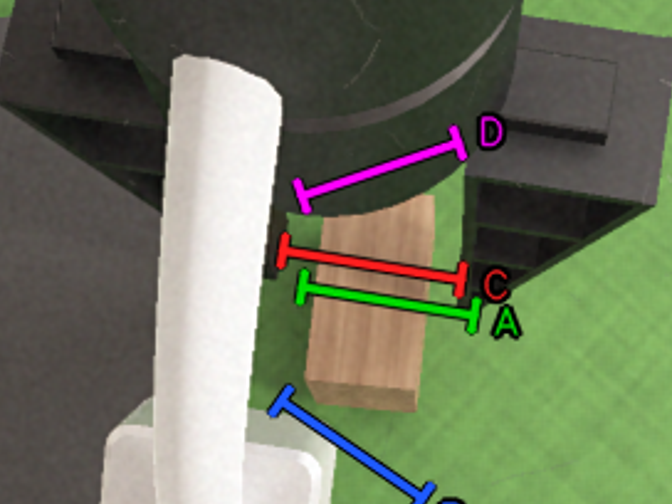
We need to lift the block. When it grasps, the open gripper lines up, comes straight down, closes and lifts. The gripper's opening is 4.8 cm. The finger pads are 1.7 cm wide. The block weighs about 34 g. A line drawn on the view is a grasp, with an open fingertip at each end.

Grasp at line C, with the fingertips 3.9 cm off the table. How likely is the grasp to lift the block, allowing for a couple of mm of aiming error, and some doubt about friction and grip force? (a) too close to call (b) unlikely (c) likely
b
